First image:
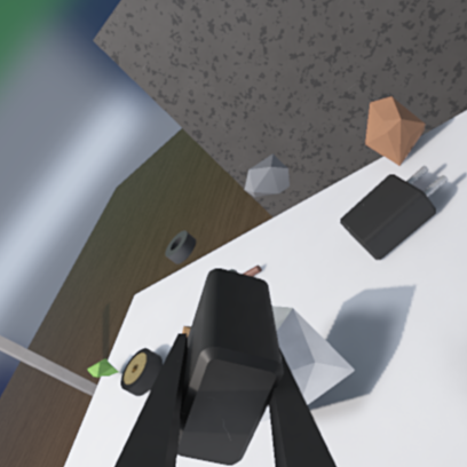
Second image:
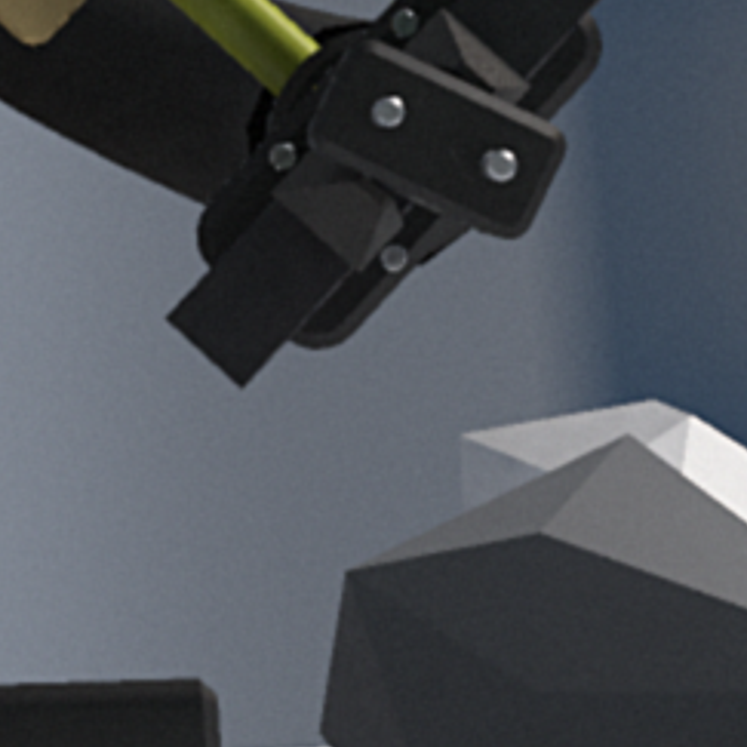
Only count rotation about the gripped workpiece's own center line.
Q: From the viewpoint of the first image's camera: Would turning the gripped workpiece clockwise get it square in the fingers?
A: no
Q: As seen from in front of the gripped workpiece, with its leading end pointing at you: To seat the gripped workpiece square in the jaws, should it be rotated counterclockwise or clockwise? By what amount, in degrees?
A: clockwise, 16°
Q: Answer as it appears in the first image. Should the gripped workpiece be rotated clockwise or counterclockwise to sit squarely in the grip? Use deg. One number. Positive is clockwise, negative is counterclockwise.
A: -16
